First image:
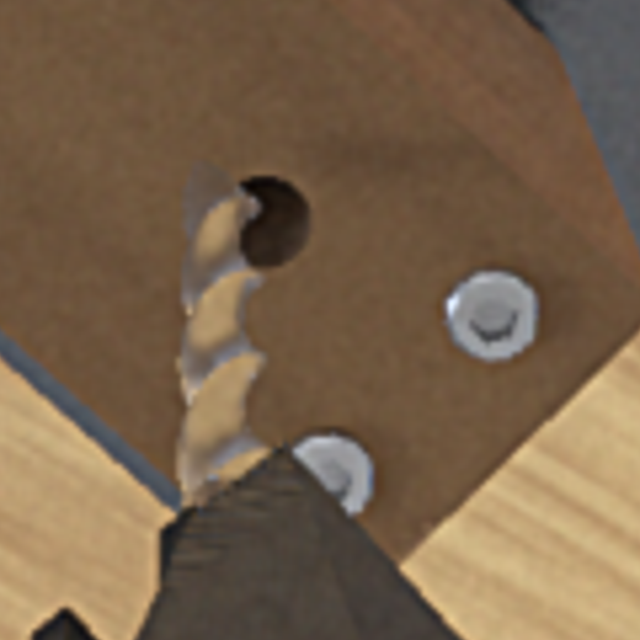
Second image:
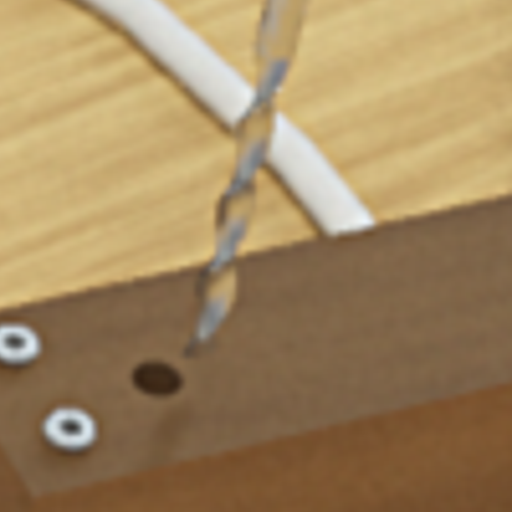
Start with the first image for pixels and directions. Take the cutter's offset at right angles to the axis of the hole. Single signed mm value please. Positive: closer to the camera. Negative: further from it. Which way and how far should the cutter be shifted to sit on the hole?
-3

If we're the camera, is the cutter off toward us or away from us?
toward us

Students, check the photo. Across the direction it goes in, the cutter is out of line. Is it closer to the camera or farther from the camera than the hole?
Closer

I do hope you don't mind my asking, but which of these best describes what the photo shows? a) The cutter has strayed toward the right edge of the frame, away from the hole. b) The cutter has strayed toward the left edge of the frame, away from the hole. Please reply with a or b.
b

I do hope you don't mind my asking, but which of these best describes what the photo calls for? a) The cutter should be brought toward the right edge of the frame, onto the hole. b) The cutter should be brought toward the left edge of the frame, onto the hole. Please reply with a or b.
a

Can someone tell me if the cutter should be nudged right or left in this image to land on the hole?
It should be nudged right.
